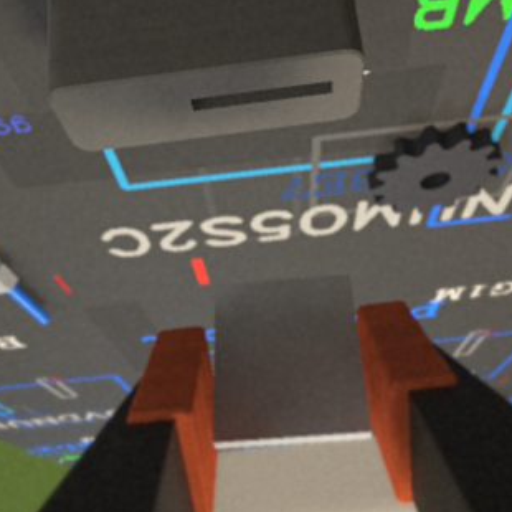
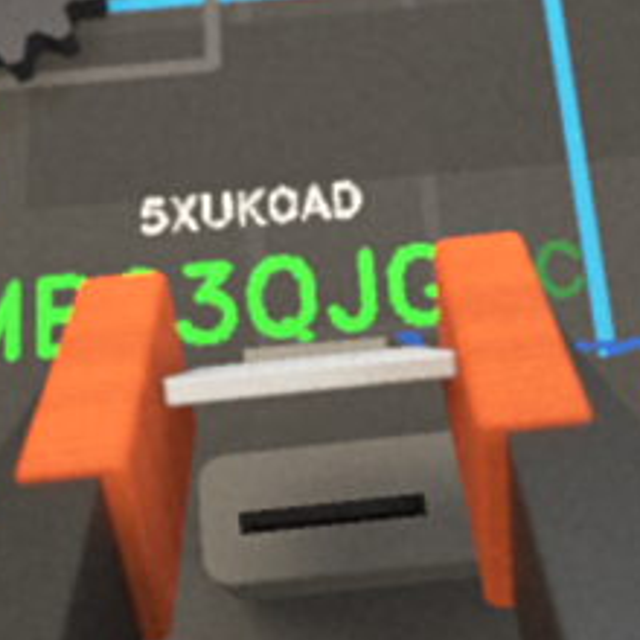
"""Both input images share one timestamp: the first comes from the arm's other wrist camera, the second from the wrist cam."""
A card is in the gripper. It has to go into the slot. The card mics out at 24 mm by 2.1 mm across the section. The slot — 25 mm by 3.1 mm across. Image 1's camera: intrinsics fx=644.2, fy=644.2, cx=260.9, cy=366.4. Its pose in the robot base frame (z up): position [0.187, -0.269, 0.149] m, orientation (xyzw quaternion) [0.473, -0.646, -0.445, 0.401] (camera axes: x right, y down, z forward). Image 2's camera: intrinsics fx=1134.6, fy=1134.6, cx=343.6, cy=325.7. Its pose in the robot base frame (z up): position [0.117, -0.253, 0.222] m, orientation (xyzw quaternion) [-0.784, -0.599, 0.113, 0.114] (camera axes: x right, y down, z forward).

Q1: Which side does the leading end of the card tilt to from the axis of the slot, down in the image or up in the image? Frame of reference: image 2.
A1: Up
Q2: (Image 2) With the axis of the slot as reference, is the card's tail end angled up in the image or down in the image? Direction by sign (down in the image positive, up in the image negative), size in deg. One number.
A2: +18
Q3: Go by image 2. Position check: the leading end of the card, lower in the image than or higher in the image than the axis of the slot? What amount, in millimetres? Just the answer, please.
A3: Higher, 11.4 mm
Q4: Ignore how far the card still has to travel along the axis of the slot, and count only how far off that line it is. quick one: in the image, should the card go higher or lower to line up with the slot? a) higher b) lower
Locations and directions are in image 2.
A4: b
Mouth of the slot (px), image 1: (262, 96)
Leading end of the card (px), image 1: (282, 282)
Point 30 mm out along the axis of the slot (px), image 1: (279, 249)
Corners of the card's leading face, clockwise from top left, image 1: (215, 284), (349, 273), (349, 281), (217, 292)
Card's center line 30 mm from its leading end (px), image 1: (291, 429)
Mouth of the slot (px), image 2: (332, 513)
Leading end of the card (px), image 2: (309, 367)
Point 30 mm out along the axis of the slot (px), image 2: (318, 470)
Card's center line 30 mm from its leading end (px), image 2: (311, 377)
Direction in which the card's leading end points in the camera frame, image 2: [-0.04, 0.01, 1.00]
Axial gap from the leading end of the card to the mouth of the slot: 30.9 mm
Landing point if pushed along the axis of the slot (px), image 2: (325, 430)
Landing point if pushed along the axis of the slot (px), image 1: (265, 136)
